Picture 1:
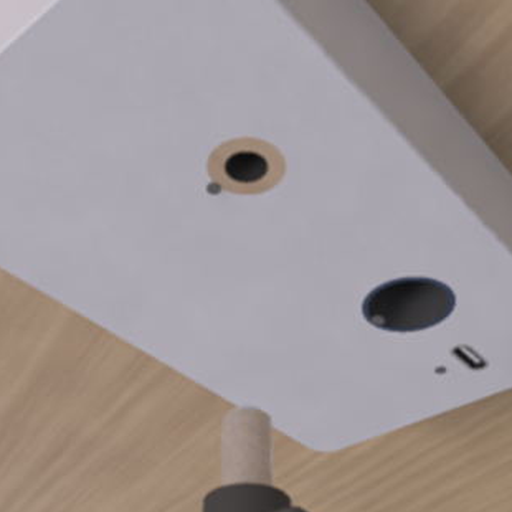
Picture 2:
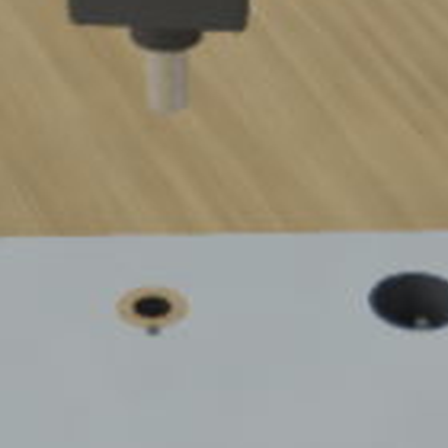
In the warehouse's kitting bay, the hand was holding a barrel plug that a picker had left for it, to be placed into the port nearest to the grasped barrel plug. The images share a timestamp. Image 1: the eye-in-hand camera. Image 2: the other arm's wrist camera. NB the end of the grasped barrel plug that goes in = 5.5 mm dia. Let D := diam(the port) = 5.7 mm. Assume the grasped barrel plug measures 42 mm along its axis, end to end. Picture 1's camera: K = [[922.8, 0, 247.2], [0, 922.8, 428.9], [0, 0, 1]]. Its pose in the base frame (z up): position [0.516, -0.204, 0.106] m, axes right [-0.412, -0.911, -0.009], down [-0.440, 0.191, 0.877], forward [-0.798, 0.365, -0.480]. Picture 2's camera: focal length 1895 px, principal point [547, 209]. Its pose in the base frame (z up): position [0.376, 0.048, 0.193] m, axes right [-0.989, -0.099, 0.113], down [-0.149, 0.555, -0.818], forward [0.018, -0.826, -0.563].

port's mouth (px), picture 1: [246, 167]
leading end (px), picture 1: [247, 414]
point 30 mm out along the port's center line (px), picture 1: [243, 363]
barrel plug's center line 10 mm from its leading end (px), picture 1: [247, 494]
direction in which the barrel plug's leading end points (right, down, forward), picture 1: [0.00, -0.87, 0.50]
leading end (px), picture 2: [167, 107]
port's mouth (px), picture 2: [152, 307]
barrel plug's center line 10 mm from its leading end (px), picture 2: [166, 42]
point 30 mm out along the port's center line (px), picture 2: [151, 134]
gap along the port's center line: 35.2 mm
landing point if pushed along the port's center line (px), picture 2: [167, 312]
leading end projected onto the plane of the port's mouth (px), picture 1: [249, 181]
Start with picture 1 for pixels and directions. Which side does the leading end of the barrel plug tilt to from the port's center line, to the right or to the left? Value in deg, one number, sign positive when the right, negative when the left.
0
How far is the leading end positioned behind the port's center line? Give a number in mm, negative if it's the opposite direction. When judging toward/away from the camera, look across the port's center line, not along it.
2.5
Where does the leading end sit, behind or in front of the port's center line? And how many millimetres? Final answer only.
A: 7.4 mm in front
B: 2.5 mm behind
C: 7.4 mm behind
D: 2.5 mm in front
B
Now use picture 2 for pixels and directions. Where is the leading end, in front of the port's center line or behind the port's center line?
in front
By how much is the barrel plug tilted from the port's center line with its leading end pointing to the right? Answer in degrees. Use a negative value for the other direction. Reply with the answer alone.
1
